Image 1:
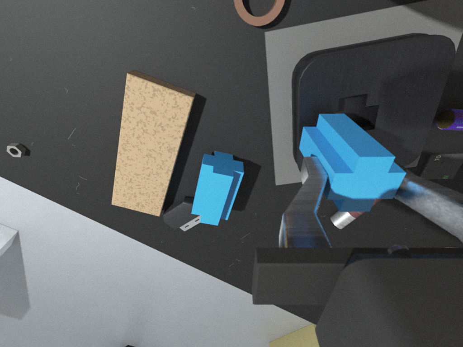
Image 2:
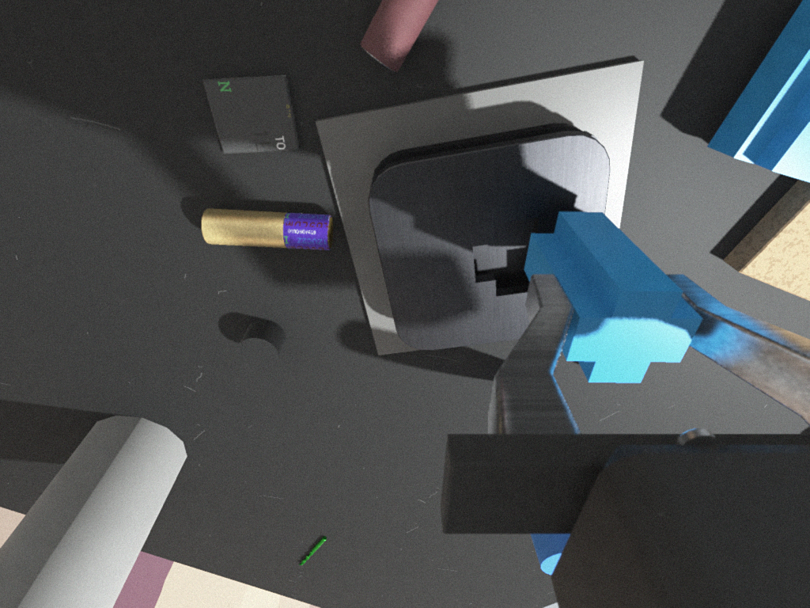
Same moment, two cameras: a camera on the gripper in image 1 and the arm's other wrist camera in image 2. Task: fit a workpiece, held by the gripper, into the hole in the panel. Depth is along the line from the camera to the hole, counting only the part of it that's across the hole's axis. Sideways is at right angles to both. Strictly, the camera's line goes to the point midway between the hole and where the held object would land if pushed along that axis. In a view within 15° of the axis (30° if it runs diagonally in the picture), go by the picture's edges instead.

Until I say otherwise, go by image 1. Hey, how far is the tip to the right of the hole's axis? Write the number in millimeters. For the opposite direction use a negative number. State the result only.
-16

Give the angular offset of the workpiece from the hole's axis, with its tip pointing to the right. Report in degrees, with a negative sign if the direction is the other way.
0

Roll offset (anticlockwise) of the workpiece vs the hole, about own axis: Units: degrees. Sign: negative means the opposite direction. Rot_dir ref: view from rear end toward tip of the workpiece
-10

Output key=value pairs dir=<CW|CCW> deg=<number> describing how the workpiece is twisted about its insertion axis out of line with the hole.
dir=CW deg=10

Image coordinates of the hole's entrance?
[350, 121]

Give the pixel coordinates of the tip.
[325, 137]

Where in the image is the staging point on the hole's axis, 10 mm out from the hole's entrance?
[357, 127]

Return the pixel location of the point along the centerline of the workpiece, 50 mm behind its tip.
[365, 186]

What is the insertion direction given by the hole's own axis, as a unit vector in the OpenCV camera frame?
[0.00, -0.57, 0.82]

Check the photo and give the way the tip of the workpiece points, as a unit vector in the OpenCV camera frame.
[-0.01, -0.57, 0.82]

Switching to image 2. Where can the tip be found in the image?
[570, 252]

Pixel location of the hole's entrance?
[515, 259]

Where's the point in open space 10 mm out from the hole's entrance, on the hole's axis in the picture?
[522, 272]

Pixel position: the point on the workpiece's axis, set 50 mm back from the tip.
[631, 340]

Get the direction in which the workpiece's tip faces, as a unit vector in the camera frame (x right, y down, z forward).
[0.01, -0.57, 0.82]

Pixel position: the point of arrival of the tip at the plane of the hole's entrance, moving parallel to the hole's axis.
[562, 242]

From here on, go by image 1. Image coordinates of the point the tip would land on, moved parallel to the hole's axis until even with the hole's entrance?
[321, 132]
